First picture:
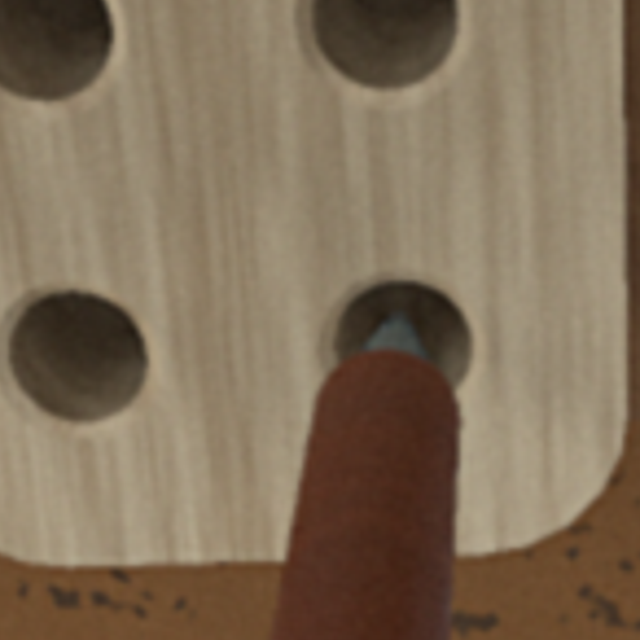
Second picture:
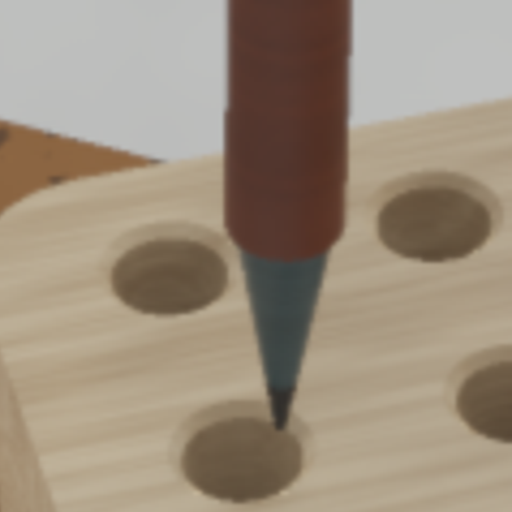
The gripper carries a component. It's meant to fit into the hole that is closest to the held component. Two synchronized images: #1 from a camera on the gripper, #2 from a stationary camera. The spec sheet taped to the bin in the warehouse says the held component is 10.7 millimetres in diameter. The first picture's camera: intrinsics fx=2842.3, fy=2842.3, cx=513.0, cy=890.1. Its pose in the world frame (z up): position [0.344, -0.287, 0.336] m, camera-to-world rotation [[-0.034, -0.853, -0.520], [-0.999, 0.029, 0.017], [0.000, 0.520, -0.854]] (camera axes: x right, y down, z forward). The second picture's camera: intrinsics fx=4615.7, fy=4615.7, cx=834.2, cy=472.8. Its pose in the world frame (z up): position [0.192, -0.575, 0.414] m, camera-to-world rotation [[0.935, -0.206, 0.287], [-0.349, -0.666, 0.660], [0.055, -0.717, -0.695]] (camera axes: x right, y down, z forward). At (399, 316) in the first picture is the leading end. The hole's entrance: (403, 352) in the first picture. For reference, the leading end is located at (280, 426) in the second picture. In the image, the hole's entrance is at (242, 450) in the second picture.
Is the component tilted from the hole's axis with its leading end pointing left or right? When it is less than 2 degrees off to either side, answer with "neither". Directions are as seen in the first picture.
neither
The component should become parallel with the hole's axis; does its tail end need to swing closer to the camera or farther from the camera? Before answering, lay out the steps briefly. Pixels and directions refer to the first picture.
If it were straight, the component would be seen about 20° from end-on
It's seen about 17° from end-on
Its tail end leans 20 - 17 = 3° closer to the camera, so its leading end points farther from the camera
Answer: Farther
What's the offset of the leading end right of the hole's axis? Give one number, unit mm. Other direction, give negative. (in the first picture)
-0.6
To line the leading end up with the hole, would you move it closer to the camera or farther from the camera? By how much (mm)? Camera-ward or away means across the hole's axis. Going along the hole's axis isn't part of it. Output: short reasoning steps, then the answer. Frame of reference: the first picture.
The first picture: leading end at (399, 316), hole at (403, 352)
The second picture: leading end at (280, 426), hole at (242, 450)
Let g be the gap along the axis, d the offset away from the first picture's camera, and s the offset to the right in the first picture
s ≈ -0.6 mm
In the first picture it looks -2.7 mm out along the axis: 0.35 g + 0.94 d = -2.7
In the second picture it looks 2.0 mm out along the axis: 0.72 g - 0.06 d - 0.69 s = 2.0
Solving: g = 1.9 mm, d = -3.6 mm
Answer: Farther, 3.6 mm
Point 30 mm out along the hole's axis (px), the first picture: (389, 502)
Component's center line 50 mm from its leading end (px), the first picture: (370, 555)
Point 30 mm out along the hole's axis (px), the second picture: (230, 202)
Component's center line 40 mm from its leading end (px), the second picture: (287, 85)
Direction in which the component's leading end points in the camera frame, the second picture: [-0.10, 0.73, 0.68]
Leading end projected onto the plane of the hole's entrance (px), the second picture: (280, 442)
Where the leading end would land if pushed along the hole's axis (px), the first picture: (400, 308)
